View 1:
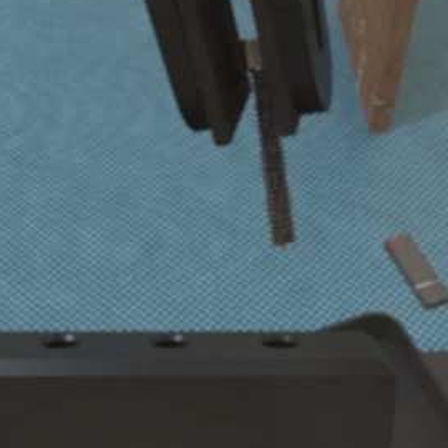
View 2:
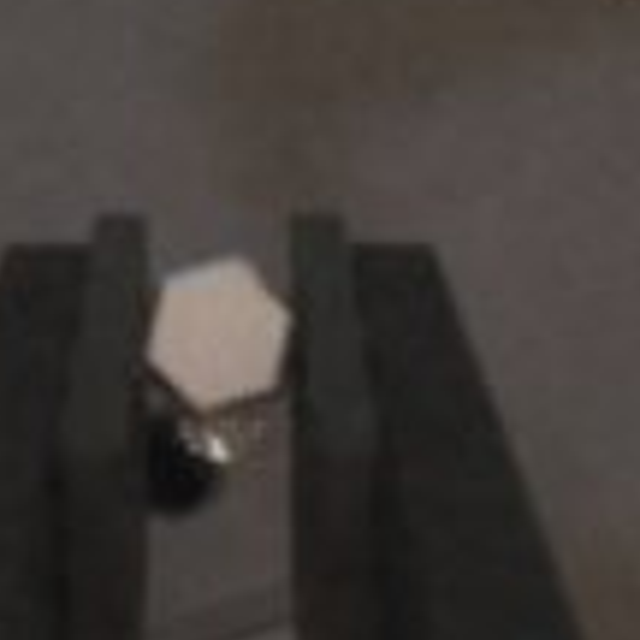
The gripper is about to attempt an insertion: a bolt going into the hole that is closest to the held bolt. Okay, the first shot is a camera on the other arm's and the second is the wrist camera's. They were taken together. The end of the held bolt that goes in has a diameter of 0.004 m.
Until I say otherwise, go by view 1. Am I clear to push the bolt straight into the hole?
No. Tilt the bolt's back end 10 deg right, pivoting on its leading end. Then slide it straight in.
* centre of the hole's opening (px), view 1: (280, 341)
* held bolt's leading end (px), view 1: (284, 244)
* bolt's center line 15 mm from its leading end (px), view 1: (270, 140)
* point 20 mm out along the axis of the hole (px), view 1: (285, 210)
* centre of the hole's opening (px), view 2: (172, 460)
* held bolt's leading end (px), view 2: (218, 422)
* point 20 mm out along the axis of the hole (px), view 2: (236, 409)
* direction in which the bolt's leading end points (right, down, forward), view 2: [0.00, 0.25, 0.97]
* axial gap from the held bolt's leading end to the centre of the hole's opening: 15 mm
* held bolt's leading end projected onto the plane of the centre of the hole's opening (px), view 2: (172, 459)
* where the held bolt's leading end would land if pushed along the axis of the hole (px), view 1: (280, 341)
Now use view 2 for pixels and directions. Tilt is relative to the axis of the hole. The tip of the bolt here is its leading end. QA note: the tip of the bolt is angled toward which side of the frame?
Right
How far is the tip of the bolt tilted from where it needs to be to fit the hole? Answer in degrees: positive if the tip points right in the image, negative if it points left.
+10°
